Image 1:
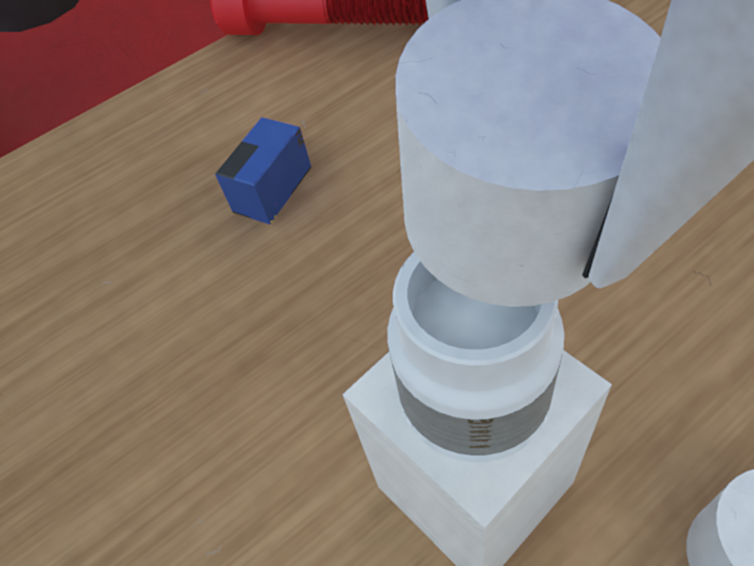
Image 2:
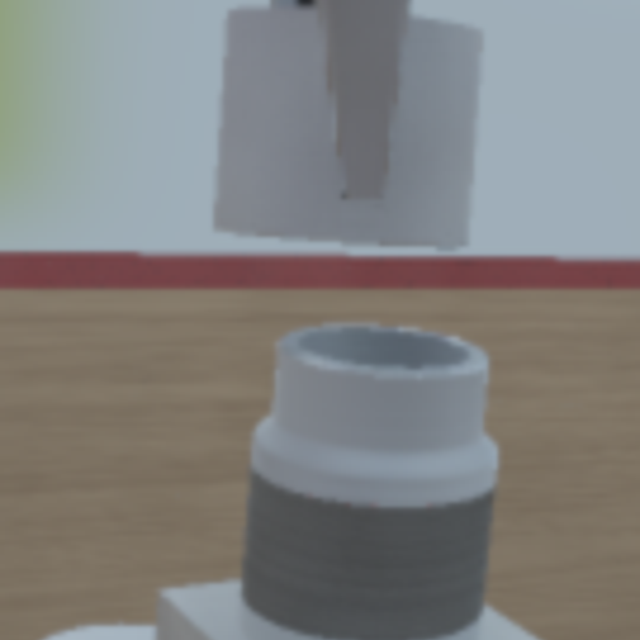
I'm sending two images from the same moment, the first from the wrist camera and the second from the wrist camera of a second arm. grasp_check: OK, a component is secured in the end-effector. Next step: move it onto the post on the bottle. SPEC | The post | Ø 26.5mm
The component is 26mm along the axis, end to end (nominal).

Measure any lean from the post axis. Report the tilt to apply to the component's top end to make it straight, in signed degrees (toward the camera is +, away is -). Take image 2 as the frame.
+7°

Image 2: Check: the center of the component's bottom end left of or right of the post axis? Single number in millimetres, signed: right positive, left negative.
-6.5

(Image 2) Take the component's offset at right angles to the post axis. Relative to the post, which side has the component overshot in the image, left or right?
Left

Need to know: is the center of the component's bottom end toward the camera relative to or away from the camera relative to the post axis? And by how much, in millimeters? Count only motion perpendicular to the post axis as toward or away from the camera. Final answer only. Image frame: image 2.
Toward, 2.5 mm

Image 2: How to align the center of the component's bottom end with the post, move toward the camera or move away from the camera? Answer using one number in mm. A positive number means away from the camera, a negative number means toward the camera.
+2.5
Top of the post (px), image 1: (473, 290)
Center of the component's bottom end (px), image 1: (510, 212)
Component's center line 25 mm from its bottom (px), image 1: (533, 85)
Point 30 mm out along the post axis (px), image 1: (473, 154)
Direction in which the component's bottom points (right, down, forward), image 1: [0.08, 0.48, 0.87]
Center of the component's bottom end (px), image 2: (341, 237)
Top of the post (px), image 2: (384, 347)
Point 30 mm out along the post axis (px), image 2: (405, 108)
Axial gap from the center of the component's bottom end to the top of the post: 13.8 mm
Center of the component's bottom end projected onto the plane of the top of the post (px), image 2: (332, 347)
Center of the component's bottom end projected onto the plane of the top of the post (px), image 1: (506, 268)
